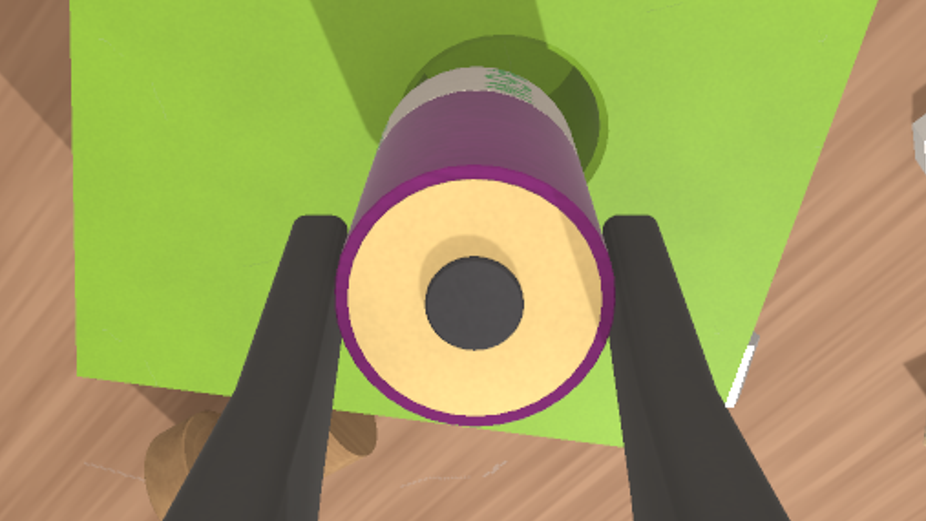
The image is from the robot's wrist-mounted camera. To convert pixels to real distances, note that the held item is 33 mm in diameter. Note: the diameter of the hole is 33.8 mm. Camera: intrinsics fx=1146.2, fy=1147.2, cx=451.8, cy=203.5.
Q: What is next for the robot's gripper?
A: Swing the held item's rear end 15° away from the camera, pivoting on its tip. Move the held item 4.4 mm right and 2.1 mm towards the camera. Then guide it straight in.
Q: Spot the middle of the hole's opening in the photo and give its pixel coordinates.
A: x=501, y=133
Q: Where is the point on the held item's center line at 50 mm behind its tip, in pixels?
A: x=475, y=268
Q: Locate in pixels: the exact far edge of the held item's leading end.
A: x=479, y=256
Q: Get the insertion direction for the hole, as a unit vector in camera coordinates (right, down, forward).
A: [0.02, -0.53, 0.85]
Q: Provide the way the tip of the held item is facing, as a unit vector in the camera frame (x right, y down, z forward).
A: [0.02, -0.30, 0.95]
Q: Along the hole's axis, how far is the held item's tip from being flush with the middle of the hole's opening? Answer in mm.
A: 6.6 mm
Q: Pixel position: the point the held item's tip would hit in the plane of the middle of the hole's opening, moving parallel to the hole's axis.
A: x=476, y=144
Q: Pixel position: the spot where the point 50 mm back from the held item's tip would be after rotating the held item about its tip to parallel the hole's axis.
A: x=477, y=354
